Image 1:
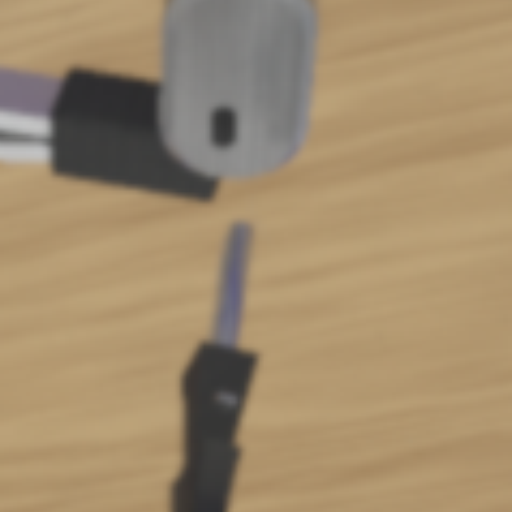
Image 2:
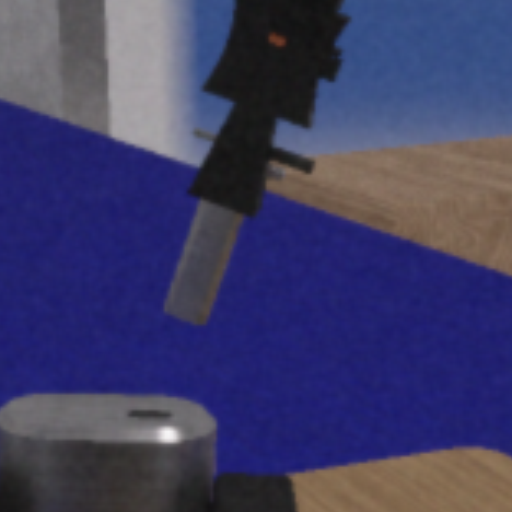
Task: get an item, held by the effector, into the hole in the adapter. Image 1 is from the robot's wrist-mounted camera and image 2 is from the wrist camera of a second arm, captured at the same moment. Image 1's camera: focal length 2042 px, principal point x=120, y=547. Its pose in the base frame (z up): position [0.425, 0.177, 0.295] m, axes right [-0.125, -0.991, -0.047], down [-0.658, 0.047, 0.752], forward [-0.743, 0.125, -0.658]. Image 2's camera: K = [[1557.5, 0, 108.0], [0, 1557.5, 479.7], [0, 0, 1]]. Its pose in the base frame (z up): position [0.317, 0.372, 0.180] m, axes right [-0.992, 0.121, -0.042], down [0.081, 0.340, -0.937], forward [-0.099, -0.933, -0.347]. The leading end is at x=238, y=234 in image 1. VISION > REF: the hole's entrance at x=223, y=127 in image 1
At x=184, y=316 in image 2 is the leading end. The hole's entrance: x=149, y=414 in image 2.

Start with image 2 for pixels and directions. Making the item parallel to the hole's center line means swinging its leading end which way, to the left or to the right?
right

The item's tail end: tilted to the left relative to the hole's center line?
no

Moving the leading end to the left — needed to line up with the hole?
yes

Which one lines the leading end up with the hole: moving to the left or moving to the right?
left
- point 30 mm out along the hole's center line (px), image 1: x=216, y=335
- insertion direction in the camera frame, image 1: [0.05, -0.79, 0.61]

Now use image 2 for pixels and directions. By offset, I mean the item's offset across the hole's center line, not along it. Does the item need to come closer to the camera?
Yes.
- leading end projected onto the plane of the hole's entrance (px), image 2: x=180, y=410
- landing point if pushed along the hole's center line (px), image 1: x=240, y=155

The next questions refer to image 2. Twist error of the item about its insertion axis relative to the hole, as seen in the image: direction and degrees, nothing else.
clockwise 13.7°

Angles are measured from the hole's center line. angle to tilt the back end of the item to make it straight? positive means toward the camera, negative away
-4.9°
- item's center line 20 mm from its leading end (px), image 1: x=214, y=407

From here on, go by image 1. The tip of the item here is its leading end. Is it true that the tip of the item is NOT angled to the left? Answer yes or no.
yes

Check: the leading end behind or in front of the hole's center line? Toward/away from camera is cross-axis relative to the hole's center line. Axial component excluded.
behind
